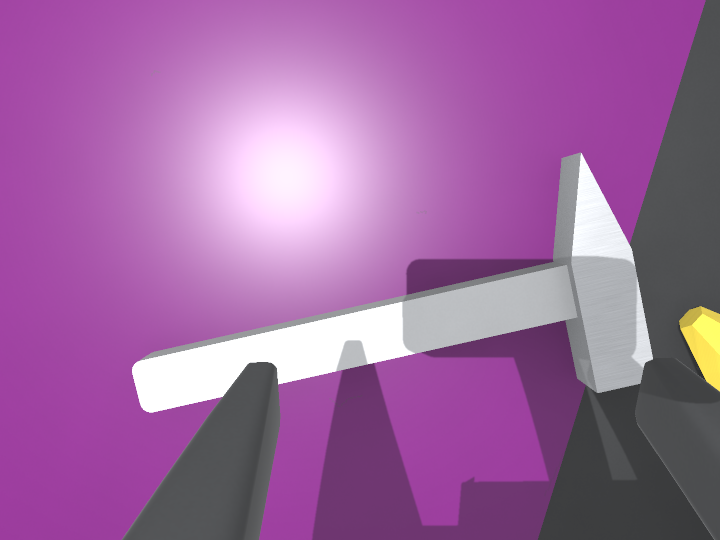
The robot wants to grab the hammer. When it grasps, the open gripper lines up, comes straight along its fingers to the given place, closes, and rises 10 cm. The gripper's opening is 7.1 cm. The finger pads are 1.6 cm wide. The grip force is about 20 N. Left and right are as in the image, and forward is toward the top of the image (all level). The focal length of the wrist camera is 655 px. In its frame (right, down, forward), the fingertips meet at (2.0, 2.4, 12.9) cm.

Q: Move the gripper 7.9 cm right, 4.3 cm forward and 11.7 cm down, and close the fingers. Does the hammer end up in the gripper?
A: Yes.
